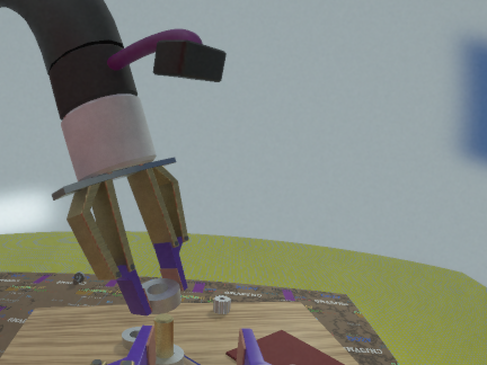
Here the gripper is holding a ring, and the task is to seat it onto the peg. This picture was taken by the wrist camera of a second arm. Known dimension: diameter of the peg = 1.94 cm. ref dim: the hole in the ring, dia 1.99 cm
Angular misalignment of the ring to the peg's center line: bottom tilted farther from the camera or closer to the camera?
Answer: farther
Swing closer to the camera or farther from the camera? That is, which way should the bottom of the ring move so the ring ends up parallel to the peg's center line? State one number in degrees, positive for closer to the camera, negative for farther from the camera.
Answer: +8.2
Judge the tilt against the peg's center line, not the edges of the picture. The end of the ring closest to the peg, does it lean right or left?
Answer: It leans right.
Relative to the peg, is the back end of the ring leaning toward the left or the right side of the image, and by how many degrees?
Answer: Toward the left side, 7.3 degrees
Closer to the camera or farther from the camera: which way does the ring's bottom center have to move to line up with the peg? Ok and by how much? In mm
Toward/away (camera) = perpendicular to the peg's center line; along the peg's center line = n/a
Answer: Can't tell exactly from this view: probably between 0.0 mm and 11.0 mm farther. A closer look or another angle would help.
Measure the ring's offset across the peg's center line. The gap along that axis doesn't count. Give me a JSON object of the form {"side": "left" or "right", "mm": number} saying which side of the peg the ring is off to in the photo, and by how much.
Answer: {"side": "left", "mm": 3.6}
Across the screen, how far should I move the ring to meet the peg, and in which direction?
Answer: 3.6 mm to the right
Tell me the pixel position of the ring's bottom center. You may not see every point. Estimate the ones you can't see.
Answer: (159, 302)
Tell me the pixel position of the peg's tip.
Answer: (163, 317)
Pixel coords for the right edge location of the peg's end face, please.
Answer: (171, 316)
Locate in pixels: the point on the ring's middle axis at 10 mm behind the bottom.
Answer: (158, 293)
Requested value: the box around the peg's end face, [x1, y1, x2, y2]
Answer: [156, 313, 171, 320]
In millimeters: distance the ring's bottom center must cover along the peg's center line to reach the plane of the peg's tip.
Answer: 17.4 mm
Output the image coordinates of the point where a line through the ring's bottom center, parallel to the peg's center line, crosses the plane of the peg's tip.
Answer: (160, 318)
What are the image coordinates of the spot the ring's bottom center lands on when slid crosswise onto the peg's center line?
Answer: (163, 300)
